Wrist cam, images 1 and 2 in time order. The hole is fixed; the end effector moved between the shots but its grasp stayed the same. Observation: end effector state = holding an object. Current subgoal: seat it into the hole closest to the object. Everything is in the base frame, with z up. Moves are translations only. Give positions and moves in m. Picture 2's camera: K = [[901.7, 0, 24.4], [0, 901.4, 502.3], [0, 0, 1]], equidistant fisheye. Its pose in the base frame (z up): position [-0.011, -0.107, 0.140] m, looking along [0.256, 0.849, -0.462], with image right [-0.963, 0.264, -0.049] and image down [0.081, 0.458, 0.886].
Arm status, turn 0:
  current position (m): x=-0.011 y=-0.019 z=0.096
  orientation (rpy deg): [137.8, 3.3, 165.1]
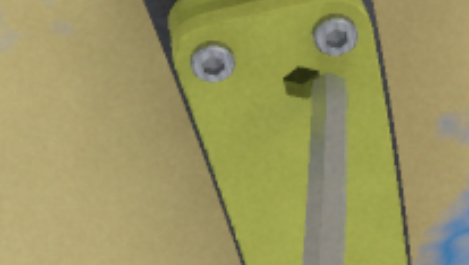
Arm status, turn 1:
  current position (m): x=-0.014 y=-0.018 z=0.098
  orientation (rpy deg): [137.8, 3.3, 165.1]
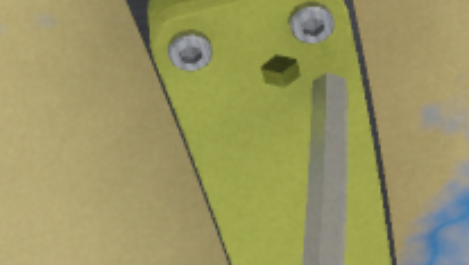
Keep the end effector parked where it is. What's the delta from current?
x=0.000 y=0.000 z=0.000
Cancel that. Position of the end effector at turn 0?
x=-0.011 y=-0.019 z=0.096
